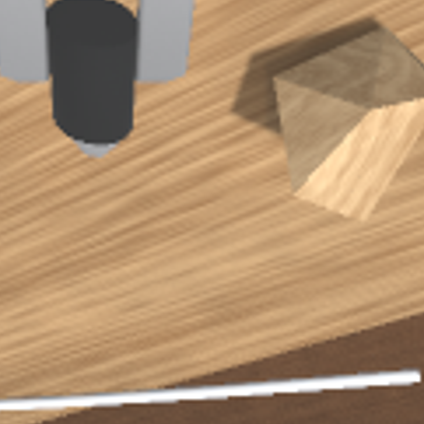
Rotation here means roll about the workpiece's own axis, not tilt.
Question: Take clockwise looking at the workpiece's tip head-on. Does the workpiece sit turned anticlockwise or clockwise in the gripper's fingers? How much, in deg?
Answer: Anticlockwise, 16 deg

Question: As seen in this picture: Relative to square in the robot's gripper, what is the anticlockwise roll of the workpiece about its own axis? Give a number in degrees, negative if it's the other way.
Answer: -16
